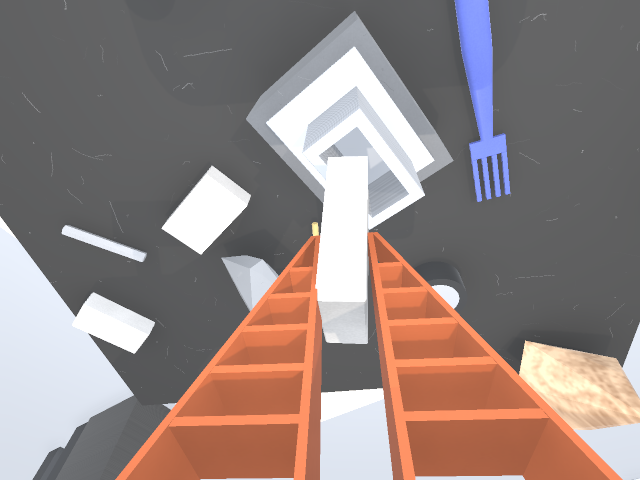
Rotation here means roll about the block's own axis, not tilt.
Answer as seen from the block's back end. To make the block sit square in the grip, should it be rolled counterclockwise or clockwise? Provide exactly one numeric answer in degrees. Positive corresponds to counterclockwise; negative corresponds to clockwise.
-1
